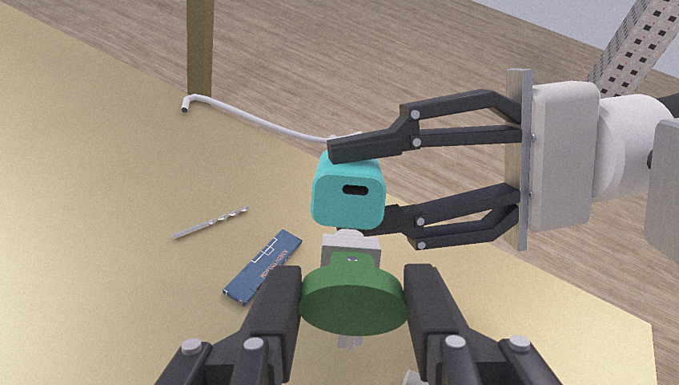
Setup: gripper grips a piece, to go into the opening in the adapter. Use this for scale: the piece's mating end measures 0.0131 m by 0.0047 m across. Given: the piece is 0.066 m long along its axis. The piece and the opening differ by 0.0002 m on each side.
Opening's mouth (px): (355, 190)
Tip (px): (348, 232)
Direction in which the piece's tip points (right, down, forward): [0.00, -0.29, 0.96]
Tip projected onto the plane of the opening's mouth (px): (348, 213)
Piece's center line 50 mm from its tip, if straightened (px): (349, 285)

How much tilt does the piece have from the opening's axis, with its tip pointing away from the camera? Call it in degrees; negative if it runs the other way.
-0.7

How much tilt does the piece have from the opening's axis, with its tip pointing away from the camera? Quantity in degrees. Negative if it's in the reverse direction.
-0.7

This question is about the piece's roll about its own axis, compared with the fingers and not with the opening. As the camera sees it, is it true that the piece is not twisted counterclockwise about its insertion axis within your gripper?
Yes

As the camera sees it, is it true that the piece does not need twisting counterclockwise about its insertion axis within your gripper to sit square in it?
No

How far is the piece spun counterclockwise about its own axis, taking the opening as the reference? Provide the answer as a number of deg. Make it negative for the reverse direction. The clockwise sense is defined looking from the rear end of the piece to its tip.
0.3

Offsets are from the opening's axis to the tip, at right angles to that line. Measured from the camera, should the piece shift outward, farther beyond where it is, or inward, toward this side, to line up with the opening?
Inward
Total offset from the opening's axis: 12.7 mm
